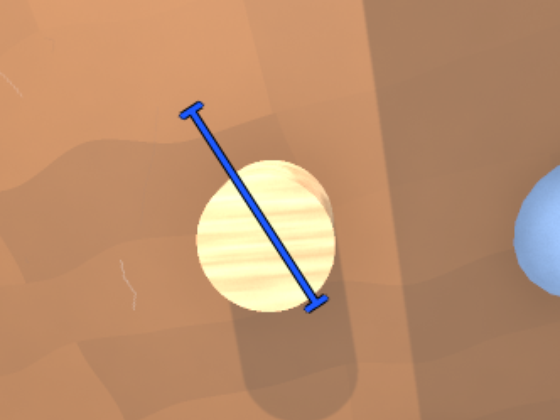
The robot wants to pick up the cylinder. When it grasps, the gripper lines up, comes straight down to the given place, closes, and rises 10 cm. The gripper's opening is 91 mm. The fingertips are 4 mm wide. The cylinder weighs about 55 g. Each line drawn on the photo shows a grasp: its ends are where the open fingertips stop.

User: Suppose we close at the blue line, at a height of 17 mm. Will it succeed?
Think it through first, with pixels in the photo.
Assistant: Open fingertips: (191, 110) and (316, 303)
Way in: clear.
The fingers overlap it by 26 mm from their tips.
Width at the pads: 51 mm
Once gripped, the pads press on it head-on.
Weight: about 55 g
Center of mass: (270, 233), 1 mm horizontally from the middle of where it's gripped
The pads can hold that.
Answer: Yes
